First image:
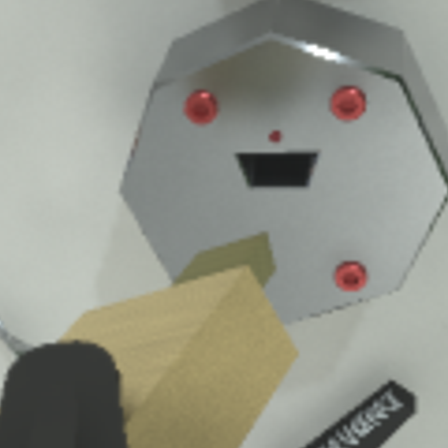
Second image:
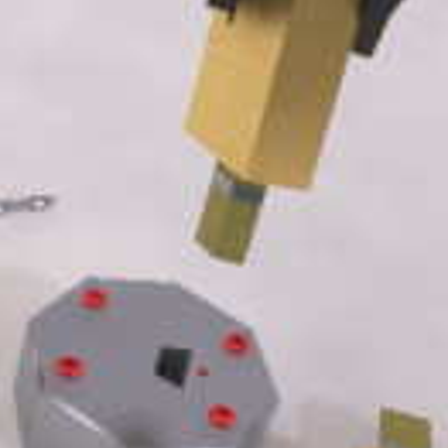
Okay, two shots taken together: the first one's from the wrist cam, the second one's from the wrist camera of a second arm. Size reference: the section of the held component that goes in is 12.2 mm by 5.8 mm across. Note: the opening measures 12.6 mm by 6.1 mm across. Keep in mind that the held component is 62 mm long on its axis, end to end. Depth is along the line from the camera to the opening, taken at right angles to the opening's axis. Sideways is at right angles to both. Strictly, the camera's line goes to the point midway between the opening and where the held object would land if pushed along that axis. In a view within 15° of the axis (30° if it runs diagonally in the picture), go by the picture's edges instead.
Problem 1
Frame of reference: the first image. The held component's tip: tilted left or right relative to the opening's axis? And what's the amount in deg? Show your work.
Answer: Tip at (242, 258)
30 mm back along its center line: (142, 386)
If it were straight, that would be at (211, 393)
The difference has a component of 69.5 px left
At about 8.49 px/mm, that's 69.5 / 8.49 = 8.2 mm
Its rear end leans asin(8.2 / 30) = 16° that way, so its tip points right
=> right, 16°
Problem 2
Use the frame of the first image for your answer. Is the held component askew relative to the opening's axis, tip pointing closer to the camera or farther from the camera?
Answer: closer
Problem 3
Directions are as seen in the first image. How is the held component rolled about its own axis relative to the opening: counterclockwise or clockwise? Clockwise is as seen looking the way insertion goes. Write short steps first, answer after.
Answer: Across its tip, its midline runs from (233, 241) to (252, 274)
Matched to the opening, that would run from (241, 241) to (244, 274)
So it's rolled about 27° counterclockwise
=> counterclockwise
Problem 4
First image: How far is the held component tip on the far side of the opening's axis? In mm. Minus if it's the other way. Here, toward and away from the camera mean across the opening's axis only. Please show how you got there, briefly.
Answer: The first image: tip at (242, 258), opening at (277, 171)
The second image: tip at (216, 250), opening at (173, 363)
Let g be the gap along the axis, d the offset away from the first image's camera, and s the offset to the right in the first image
s ≈ -2.3 mm
In the first image it looks 12.6 mm out along the axis: 0.47 g + 0.88 d + 0.01 s = 12.6
In the second image it looks 22.3 mm out along the axis: 0.76 g + 0.12 d - 0.64 s = 22.3
Solving: g = 27.5 mm, d = -0.3 mm
=> -0.3
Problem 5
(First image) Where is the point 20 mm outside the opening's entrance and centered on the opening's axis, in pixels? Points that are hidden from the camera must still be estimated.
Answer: (264, 235)
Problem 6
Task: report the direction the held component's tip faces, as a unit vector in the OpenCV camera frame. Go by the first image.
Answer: [0.51, -0.52, 0.69]
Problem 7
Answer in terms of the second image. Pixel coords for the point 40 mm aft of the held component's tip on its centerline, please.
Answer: (275, 43)
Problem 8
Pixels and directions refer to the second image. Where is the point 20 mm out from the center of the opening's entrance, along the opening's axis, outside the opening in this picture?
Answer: (199, 287)
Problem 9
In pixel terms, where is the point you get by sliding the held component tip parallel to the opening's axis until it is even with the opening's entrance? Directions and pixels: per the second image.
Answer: (179, 358)
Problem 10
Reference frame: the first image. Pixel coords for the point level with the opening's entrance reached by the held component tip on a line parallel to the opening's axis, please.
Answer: (263, 166)
